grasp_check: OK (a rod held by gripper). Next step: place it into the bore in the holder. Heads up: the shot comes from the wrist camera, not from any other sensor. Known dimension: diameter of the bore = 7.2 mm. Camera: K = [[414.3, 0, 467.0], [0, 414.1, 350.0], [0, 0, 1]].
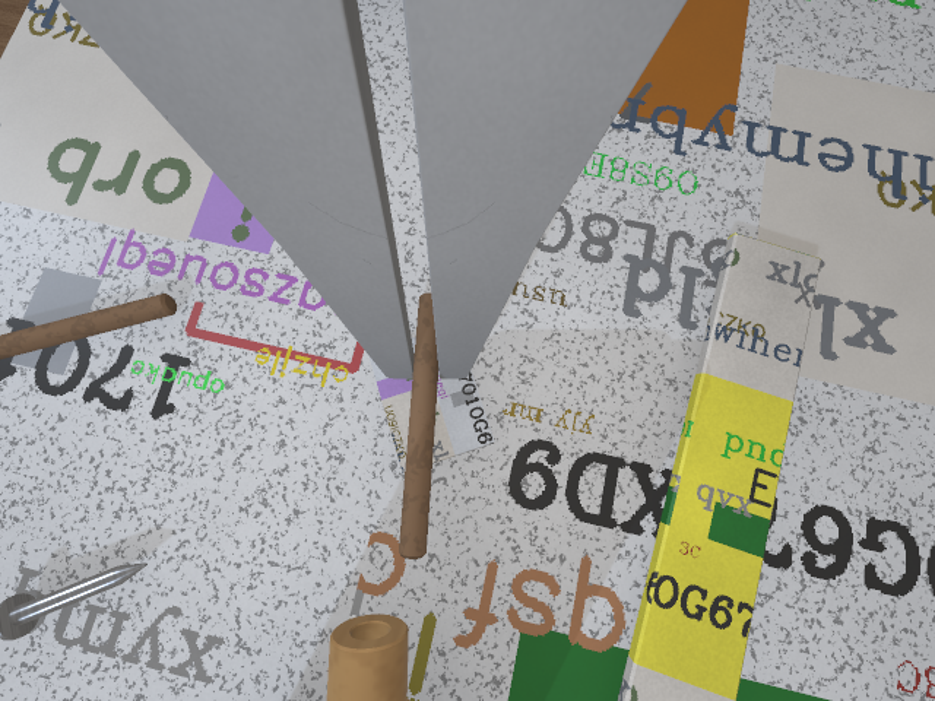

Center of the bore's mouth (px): [370, 630]
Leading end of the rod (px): [412, 556]
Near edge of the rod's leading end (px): [412, 559]
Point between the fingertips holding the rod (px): [427, 372]
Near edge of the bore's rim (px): [368, 639]
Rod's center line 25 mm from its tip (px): [421, 436]
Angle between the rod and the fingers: 65°
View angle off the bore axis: 67°
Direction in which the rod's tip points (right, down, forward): [-0.05, 0.98, -0.21]
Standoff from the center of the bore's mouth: 11 mm
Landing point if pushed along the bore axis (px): [410, 614]
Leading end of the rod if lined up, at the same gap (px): [372, 567]
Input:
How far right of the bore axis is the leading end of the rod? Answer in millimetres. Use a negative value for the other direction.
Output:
8
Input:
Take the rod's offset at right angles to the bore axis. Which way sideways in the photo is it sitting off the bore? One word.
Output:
right
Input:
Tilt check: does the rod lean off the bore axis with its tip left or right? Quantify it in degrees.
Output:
3° left
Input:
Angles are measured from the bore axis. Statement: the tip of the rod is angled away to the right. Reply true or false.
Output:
false
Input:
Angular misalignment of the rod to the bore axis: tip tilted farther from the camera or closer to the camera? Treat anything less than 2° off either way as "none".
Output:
none
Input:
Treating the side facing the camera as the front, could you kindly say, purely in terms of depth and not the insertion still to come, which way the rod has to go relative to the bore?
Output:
Toward the front
